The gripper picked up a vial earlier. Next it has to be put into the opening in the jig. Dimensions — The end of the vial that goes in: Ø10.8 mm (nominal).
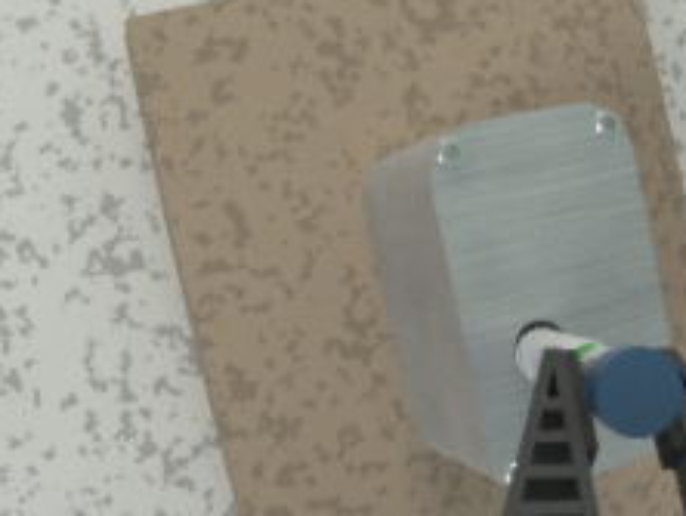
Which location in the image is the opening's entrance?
(541, 348)

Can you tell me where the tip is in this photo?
(540, 354)

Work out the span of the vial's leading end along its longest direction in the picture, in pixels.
47

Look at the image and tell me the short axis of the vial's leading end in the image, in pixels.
45

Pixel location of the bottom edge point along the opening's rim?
(536, 375)

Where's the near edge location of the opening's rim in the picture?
(516, 344)

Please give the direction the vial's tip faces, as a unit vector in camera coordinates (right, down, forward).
[0.00, -0.07, 1.00]

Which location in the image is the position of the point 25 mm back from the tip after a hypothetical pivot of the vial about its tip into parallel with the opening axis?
(600, 364)

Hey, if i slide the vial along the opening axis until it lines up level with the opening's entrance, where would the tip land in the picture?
(537, 353)

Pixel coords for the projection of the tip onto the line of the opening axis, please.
(543, 348)

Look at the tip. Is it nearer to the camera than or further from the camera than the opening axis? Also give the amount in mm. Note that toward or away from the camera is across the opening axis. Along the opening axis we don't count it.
0.6 mm nearer

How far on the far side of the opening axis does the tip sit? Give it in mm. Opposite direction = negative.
-0.6

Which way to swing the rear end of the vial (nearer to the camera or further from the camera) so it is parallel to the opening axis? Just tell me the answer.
further

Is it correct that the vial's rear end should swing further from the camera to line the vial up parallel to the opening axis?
yes

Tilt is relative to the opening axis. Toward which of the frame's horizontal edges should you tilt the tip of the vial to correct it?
Toward the bottom edge

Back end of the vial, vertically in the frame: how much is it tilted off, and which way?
3°, down

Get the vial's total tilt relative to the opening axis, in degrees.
14
